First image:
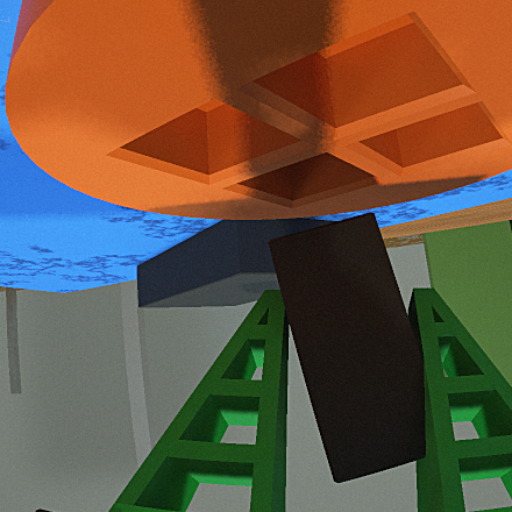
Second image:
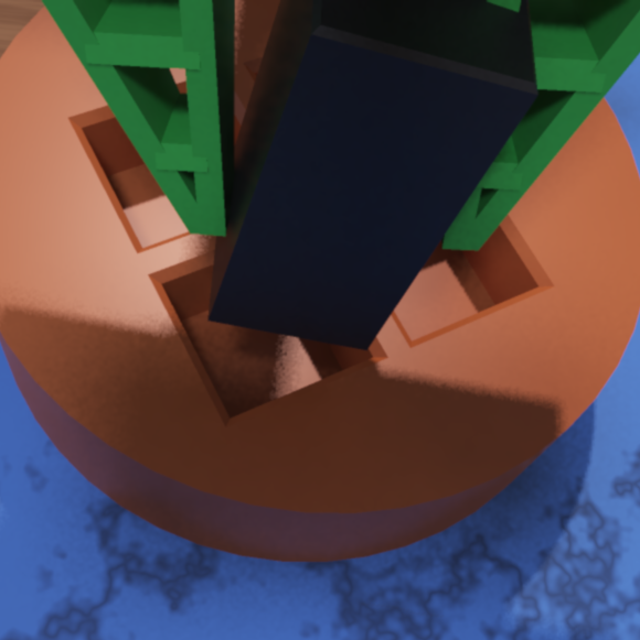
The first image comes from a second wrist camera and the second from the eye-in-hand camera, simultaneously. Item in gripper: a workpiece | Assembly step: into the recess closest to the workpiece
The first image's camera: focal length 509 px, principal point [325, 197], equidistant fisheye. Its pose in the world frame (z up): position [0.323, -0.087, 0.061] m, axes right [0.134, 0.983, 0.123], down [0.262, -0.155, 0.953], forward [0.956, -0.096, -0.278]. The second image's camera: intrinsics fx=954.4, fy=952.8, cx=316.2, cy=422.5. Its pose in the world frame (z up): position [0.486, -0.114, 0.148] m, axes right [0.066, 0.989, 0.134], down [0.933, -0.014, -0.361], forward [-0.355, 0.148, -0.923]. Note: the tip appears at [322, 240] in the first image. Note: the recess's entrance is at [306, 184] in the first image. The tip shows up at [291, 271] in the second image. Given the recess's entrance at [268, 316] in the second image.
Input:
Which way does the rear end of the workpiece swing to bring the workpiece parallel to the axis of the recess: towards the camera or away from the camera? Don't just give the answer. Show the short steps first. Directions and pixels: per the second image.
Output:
Tip at [291, 271]
30 mm back along its center line: [368, 105]
If it were straight, that would be at [324, 119]
The difference has a component of 27.0 px away from the camera
At about 7.9 px/mm, that's 27.0 / 7.9 = 3.4 mm
Its rear end leans asin(3.4 / 30) = 7° that way, so its tip points towards the camera
Answer: towards

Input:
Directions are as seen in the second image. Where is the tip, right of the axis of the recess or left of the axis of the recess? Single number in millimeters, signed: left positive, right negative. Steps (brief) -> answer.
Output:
Tip at [291, 271], recess at [268, 316]
Gap along the axis ≈ 12.4 mm
Pushed straight in, it lands at [281, 316]
Its miss has a component of 13.2 px right
Scale that way ≈ 7.1 px/mm
Offset = 13.2 / 7.1 = 1.9 mm
Answer: -1.9

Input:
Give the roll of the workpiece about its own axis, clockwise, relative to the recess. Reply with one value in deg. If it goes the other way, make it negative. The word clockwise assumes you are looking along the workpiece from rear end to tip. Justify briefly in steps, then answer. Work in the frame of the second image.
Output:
Across its tip, its midline runs from [218, 256] to [361, 285]
Matched to the recess, that would run from [225, 290] to [352, 254]
So it's rolled about 31° clockwise
Answer: 31

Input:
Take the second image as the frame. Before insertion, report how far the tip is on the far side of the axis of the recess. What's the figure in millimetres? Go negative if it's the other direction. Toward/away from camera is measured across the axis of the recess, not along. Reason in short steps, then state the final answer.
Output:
The second image: tip at [291, 271], recess at [268, 316]
The first image: tip at [322, 240], recess at [306, 184]
Let g be the gap along the axis, d the offset away from the second image's camera, and s the offset to the right in the second image
s ≈ 1.9 mm
In the second image it looks 6.2 mm out along the axis: 0.47 g + 0.88 d - 0.01 s = 6.2
In the first image it looks 11.8 mm out along the axis: 0.95 g - 0.31 d + 0.03 s = 11.8
Solving: g = 12.5 mm, d = 0.4 mm
Answer: 0.4
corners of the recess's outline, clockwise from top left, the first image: [231, 188], [324, 156], [377, 181], [293, 206]
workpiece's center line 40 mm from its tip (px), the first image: [379, 432]
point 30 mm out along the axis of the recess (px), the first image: [324, 327]
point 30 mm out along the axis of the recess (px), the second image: [291, 191]
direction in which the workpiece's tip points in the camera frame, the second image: [-0.29, 0.43, 0.86]
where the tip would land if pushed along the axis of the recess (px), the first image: [315, 183]

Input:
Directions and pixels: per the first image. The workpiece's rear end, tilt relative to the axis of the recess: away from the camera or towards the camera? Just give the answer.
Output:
towards

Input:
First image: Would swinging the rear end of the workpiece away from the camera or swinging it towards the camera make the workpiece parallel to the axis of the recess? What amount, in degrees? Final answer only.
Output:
away, 6°
